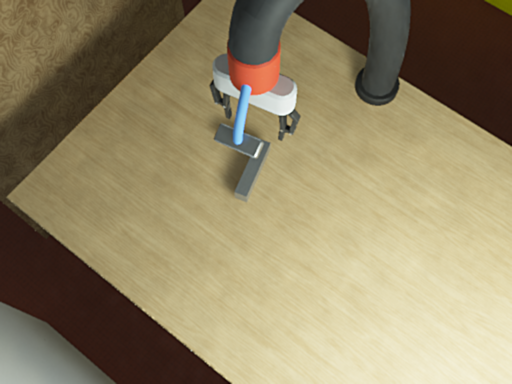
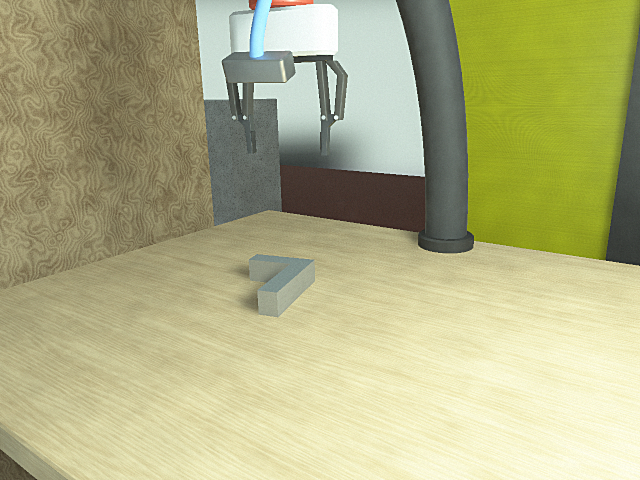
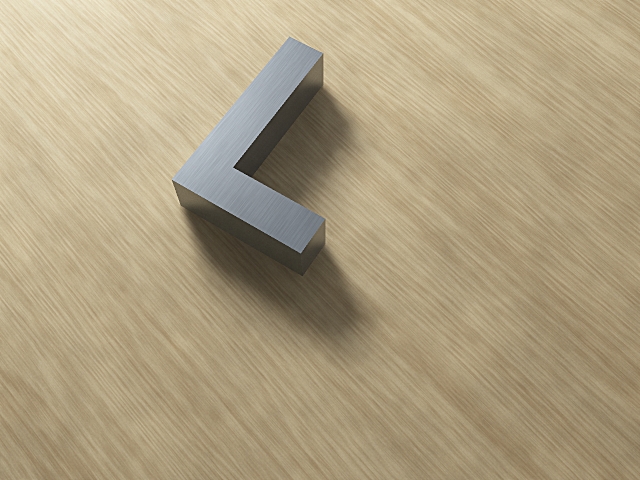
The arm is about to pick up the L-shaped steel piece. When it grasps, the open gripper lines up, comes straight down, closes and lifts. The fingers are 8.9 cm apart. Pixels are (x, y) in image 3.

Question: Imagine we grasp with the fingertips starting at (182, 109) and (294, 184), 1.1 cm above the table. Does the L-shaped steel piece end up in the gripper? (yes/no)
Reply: yes
